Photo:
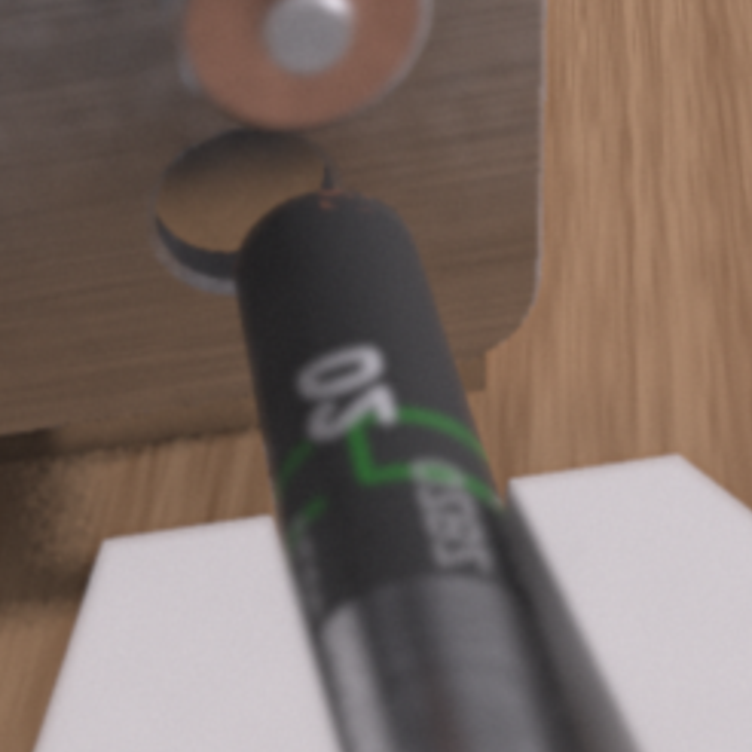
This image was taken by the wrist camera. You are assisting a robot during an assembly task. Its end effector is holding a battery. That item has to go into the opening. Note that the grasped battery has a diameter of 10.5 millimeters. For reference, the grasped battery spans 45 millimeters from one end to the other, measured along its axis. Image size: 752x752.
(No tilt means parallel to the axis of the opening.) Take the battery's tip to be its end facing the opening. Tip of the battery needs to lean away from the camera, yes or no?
No
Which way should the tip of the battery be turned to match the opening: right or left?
Left
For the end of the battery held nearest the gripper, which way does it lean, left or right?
left
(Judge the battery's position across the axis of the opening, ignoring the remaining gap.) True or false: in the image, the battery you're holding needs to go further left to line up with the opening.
True
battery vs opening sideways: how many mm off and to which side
3.5 mm, right
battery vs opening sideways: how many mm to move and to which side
3.5 mm, left
